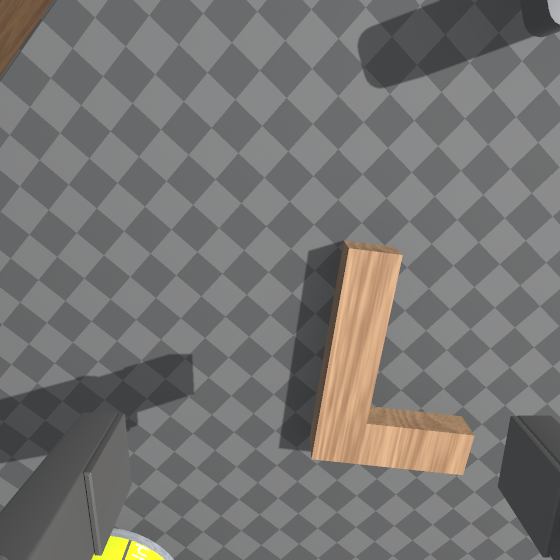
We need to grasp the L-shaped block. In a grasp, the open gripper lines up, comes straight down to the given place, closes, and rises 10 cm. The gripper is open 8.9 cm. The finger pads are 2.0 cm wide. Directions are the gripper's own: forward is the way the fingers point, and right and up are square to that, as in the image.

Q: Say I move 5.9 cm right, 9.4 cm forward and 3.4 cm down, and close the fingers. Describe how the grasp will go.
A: A finger hits the L-shaped block on the way in.

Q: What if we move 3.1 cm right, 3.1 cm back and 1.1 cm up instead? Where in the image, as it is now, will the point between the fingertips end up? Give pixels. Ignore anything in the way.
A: [523, 520]

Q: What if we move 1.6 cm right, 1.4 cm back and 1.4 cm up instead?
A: [404, 437]

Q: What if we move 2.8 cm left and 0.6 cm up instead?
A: [197, 428]
